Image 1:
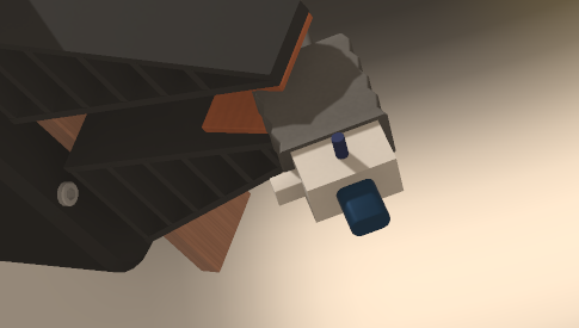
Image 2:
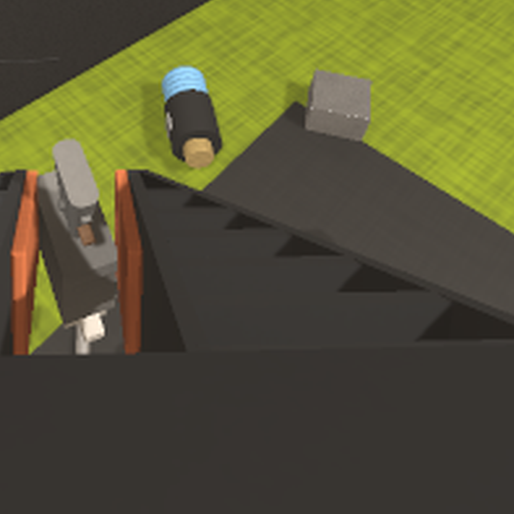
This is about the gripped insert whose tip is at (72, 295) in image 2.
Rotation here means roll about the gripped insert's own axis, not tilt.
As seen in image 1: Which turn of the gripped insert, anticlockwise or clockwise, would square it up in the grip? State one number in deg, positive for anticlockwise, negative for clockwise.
18.6

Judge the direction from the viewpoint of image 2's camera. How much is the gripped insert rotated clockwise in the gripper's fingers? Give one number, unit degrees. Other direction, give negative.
-18.6
